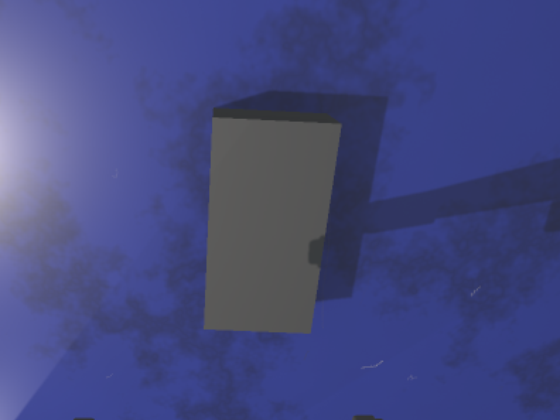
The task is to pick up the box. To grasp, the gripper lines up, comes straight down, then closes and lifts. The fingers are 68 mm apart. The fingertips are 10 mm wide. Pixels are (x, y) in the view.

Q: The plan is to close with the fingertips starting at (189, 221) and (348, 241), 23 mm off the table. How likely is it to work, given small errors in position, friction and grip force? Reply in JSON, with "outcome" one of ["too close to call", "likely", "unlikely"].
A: {"outcome": "likely"}
